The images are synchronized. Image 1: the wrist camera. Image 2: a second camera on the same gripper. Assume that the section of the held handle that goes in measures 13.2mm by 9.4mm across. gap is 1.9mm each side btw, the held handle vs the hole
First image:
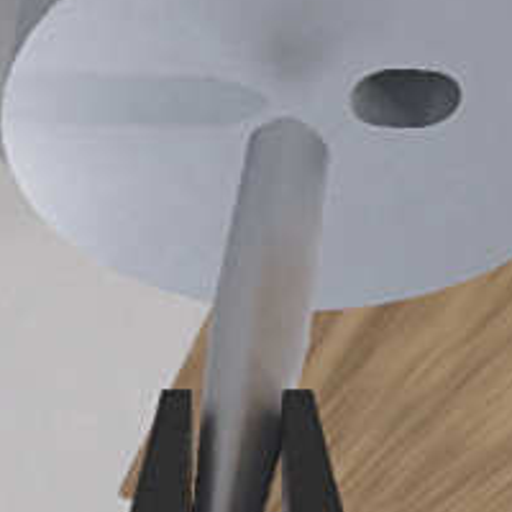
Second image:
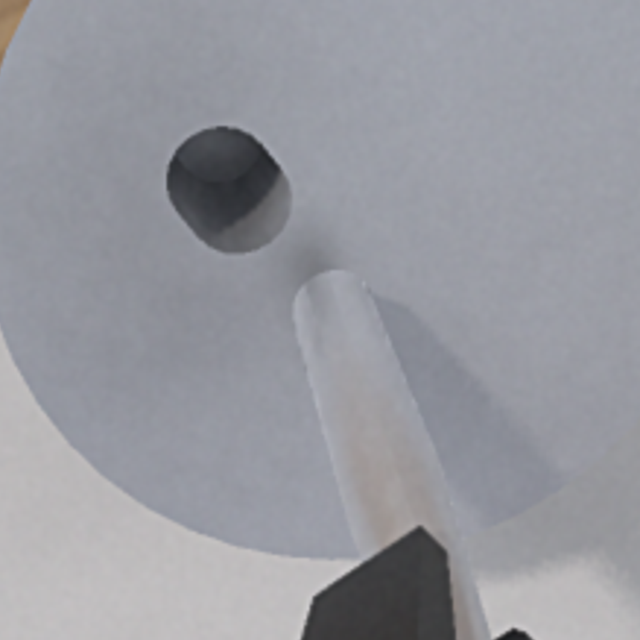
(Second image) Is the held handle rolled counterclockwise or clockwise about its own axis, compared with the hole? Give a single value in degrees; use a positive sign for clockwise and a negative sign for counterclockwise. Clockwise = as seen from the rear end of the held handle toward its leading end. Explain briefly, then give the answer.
Across its leading end, its midline runs from (306, 307) to (351, 296)
Matched to the hole, that would run from (310, 316) to (347, 288)
So it's rolled about 27° clockwise
So: 27
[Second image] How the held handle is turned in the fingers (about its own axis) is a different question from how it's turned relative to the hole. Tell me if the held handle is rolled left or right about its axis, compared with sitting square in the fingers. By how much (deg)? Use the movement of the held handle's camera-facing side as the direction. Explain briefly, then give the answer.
Across its leading end, its midline runs from (306, 307) to (351, 296)
Square in the fingers, that would run from (311, 317) to (346, 287)
So it's rolled about 31° right
So: right, 31°
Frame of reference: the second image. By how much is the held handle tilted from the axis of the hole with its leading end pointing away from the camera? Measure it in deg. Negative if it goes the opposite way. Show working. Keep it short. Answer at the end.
If it were straight, the held handle would be seen about 22° from end-on
It's seen about 32° from end-on
Its rear end leans 32 - 22 = 10° away from the camera, so its leading end points toward the camera
So: -10
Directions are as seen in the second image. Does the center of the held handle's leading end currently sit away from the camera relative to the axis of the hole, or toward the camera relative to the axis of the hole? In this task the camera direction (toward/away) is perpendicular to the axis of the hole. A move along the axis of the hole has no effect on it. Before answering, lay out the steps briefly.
The second image: leading end at (328, 302), hole at (230, 190)
The first image: leading end at (294, 133), hole at (405, 99)
Let g be the gap along the axis, d the offset away from the second image's camera, and s the offset to the right in the second image
s ≈ 6.3 mm
In the second image it looks 16.5 mm out along the axis: 0.27 g + 0.96 d - 0.07 s = 16.5
In the first image it looks 2.9 mm out along the axis: 0.75 g - 0.36 d + 0.56 s = 2.9
Solving: g = 6.7 mm, d = 15.8 mm
So: away
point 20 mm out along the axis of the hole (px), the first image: (417, 205)
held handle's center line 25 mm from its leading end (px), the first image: (271, 263)
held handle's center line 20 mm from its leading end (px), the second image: (362, 399)
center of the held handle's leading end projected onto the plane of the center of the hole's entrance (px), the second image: (320, 283)
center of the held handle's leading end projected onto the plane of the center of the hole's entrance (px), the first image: (293, 100)
